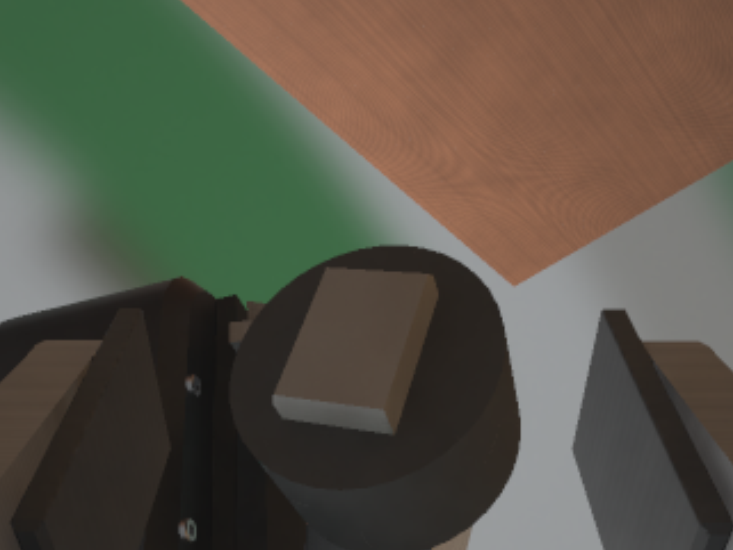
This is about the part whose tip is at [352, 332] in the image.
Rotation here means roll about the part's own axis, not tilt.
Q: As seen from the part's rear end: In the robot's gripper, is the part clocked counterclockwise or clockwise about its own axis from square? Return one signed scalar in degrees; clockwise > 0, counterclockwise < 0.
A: -22

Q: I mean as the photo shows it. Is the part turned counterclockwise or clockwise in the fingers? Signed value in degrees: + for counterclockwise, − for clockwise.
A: -22

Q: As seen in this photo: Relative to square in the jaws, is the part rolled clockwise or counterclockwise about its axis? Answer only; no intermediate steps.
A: clockwise
